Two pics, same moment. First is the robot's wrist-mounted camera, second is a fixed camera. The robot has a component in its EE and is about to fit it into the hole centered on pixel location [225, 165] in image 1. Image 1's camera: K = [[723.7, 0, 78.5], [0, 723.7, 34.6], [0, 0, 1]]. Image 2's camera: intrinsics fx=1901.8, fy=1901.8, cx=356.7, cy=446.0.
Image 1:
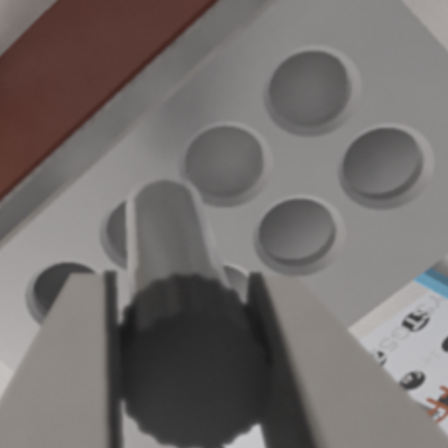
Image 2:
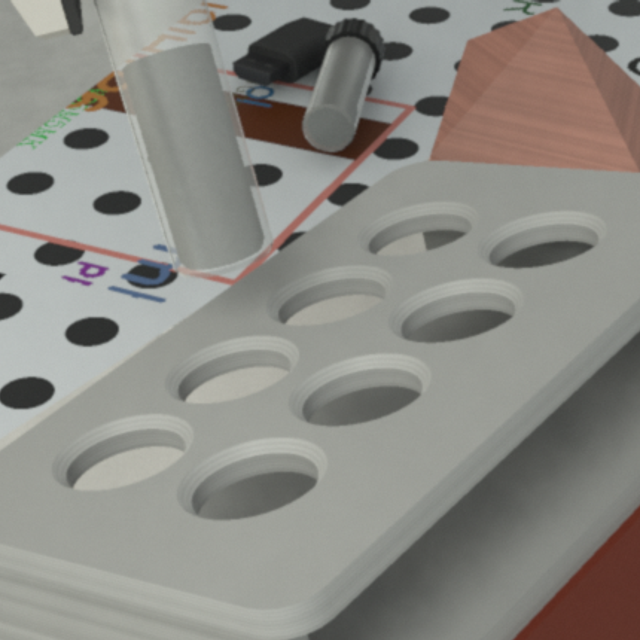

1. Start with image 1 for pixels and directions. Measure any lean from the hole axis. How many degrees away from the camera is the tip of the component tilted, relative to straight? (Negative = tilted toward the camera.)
7°

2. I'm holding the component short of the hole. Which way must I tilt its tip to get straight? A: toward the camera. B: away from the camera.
A

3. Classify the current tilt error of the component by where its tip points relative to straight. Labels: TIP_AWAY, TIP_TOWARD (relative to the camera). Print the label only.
TIP_AWAY

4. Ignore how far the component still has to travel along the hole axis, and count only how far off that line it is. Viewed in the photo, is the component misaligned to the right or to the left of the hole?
Left

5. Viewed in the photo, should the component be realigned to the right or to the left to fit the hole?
Right
